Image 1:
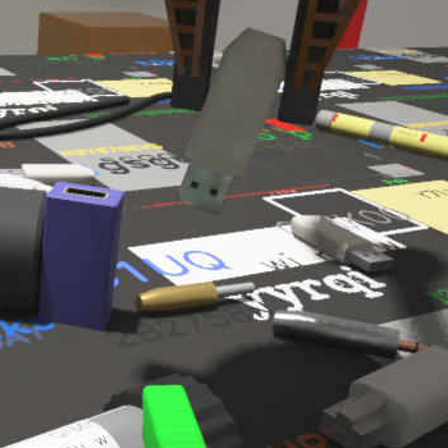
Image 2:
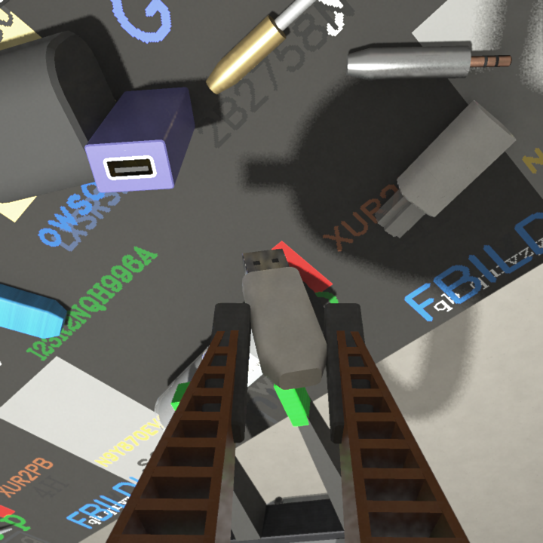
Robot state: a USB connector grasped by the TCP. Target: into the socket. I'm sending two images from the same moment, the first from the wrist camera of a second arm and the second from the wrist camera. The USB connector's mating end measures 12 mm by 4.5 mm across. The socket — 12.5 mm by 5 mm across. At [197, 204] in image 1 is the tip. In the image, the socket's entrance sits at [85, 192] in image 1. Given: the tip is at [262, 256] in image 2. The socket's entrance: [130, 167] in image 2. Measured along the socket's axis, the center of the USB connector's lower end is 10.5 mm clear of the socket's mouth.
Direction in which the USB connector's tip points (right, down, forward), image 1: [-0.26, 0.86, 0.44]
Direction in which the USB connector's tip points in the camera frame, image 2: [-0.20, -0.59, 0.78]
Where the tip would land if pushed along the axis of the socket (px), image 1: [192, 240]
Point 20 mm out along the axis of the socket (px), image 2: [111, 203]
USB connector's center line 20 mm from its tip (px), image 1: [224, 136]
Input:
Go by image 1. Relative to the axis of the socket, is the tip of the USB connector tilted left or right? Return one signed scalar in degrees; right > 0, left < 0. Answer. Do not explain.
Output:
-12
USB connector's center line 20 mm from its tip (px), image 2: [276, 300]
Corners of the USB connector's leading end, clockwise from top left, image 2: [241, 252], [282, 247], [282, 260], [242, 265]
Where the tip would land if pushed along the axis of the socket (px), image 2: [263, 236]
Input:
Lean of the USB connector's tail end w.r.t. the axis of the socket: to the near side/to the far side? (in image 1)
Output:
Near side
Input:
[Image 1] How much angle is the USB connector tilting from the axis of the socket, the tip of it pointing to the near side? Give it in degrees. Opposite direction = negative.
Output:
-2
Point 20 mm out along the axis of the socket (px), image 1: [91, 131]
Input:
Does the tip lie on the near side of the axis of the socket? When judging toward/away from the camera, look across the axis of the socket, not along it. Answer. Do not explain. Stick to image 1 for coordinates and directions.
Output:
Yes
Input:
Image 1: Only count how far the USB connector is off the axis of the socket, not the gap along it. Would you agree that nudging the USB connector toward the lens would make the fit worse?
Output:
Yes
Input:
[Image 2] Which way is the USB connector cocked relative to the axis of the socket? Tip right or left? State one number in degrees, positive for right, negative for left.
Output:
-12
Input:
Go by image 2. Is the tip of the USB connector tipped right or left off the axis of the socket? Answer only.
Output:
Left
